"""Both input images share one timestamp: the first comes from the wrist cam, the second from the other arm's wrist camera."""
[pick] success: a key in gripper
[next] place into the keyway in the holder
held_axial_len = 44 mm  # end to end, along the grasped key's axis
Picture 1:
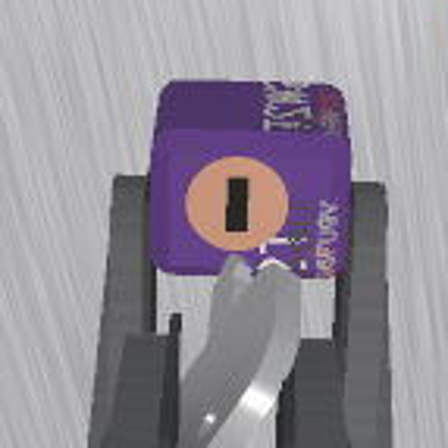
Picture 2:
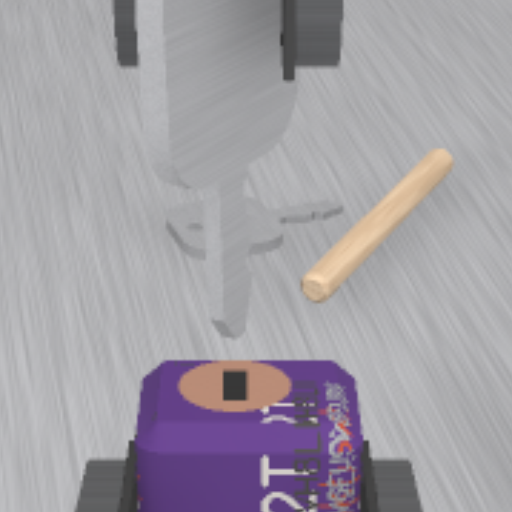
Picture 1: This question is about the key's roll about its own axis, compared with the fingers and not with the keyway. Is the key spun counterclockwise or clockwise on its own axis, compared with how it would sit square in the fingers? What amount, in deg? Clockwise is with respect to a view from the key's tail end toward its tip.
clockwise, 30°
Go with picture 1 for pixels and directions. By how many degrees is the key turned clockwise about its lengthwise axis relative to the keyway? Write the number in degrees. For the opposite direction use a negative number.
30
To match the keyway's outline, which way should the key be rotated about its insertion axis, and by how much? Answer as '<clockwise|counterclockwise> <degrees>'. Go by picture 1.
counterclockwise 30
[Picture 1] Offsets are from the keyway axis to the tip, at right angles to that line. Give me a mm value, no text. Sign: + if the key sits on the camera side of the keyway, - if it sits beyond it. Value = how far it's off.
-3.9
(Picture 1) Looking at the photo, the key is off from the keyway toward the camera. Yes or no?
No
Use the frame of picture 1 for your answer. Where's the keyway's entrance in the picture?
(237, 204)
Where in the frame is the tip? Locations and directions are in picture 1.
(234, 262)
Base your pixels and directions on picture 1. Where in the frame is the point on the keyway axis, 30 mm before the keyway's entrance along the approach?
(234, 317)
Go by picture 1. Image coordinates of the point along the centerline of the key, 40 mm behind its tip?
(219, 436)
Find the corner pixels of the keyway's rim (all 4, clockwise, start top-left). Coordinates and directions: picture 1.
(227, 176), (249, 176), (247, 232), (225, 231)
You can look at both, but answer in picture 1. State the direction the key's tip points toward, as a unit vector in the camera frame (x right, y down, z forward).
[0.04, -0.48, 0.87]
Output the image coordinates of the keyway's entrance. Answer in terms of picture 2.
(234, 385)
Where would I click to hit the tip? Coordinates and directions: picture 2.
(233, 334)
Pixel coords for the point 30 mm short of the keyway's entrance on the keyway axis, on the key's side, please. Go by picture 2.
(233, 122)
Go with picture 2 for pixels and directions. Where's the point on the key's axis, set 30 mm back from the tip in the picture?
(223, 52)
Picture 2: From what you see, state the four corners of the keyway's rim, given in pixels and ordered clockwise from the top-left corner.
(223, 370), (246, 370), (246, 400), (222, 400)
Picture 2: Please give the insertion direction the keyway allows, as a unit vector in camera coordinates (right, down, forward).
[0.00, 0.85, 0.53]
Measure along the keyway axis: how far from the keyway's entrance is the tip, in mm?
8.2 mm
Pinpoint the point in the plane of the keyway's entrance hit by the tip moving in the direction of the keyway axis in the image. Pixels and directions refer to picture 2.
(233, 401)
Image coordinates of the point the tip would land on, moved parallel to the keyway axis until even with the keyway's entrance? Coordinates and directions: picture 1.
(235, 233)
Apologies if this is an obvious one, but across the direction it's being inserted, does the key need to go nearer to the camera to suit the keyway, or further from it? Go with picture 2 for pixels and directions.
further
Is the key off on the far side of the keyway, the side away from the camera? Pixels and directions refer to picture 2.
No
